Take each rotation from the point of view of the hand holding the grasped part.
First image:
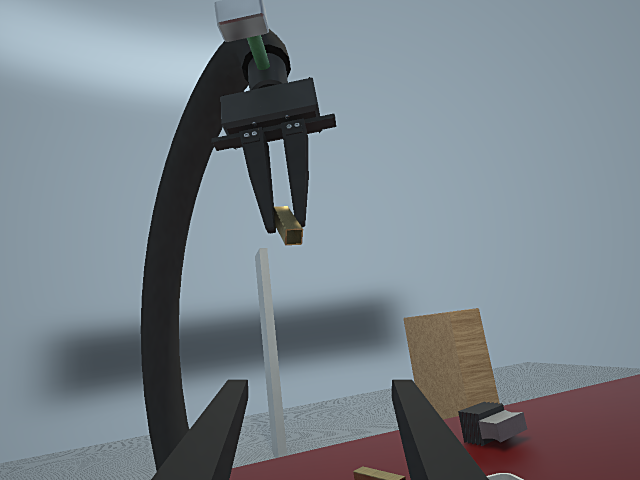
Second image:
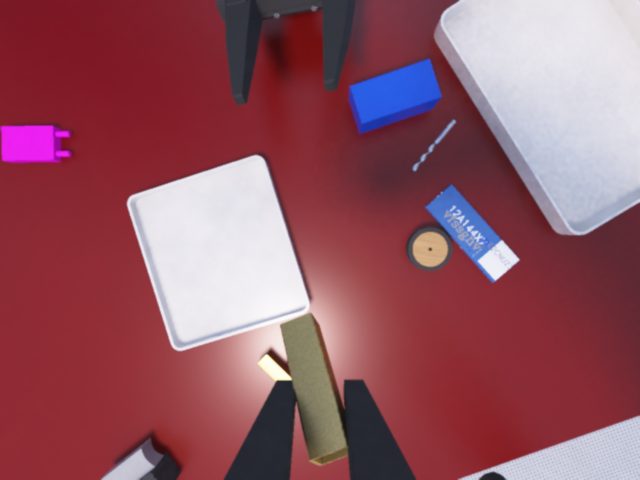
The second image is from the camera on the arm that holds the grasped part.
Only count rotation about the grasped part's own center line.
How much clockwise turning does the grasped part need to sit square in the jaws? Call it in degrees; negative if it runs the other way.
+16
